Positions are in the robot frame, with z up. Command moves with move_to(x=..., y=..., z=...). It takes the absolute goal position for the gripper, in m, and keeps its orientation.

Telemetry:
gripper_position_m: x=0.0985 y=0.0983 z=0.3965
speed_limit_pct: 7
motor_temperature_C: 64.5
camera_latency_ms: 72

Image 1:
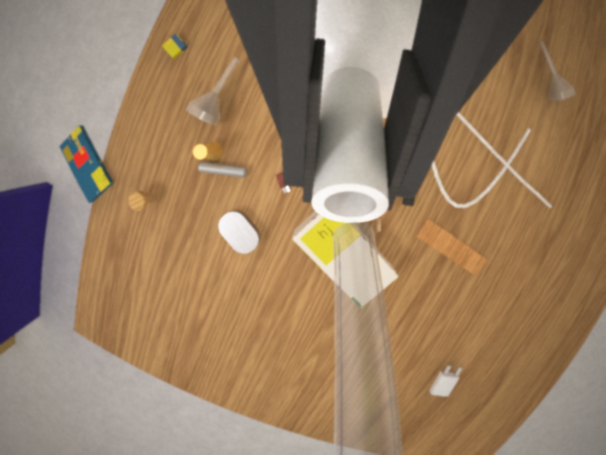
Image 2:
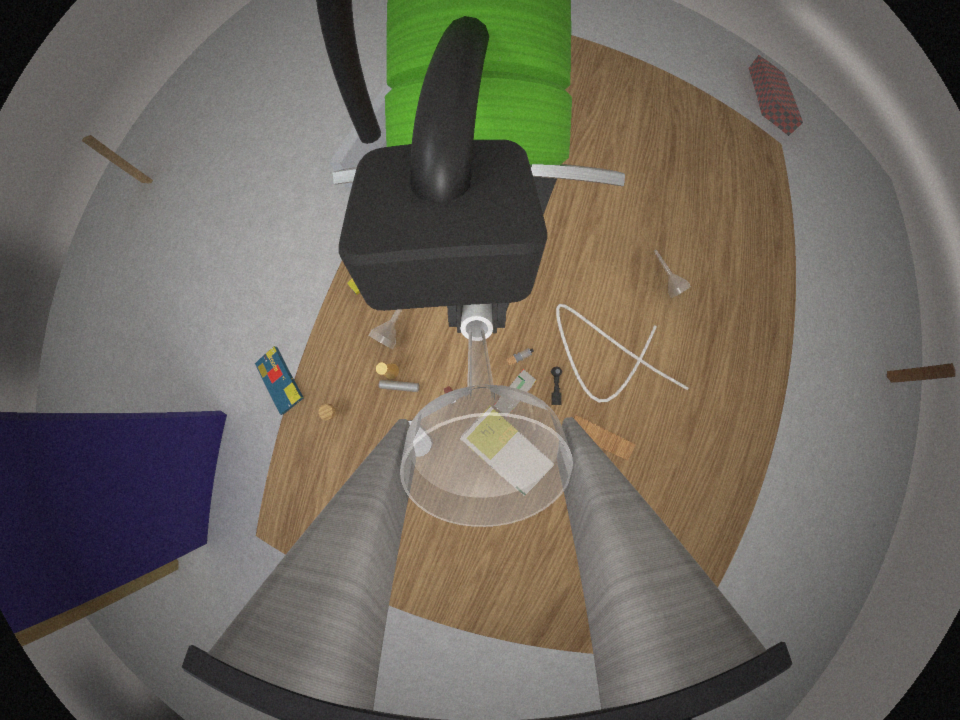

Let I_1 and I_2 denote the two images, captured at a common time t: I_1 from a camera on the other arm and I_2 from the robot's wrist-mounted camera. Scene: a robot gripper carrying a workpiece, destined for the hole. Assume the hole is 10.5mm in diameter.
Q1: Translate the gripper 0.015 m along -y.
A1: move_to(x=0.0985, y=0.0833, z=0.3965)
